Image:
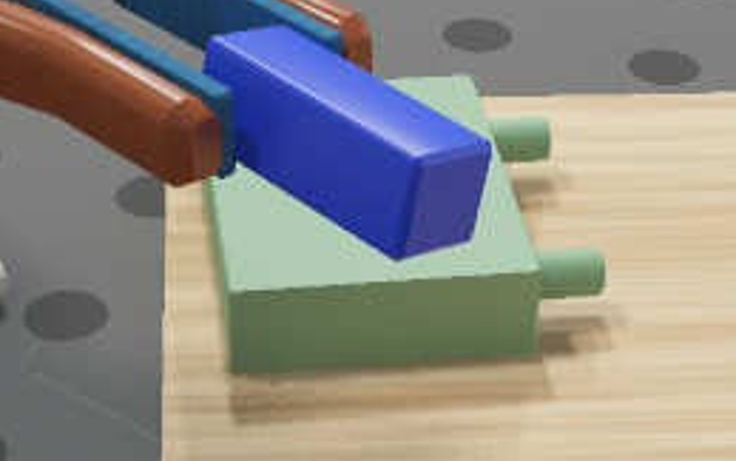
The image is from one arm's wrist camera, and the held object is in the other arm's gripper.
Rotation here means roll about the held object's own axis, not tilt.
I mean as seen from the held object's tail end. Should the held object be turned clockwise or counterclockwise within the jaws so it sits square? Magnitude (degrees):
Clockwise, 15 degrees

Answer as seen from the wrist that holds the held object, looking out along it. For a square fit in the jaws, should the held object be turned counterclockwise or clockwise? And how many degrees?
Clockwise, 15 degrees

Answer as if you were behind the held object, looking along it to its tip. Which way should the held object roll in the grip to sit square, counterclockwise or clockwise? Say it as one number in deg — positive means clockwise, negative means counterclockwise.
15

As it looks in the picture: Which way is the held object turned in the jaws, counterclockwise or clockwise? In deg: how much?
Clockwise, 15 degrees
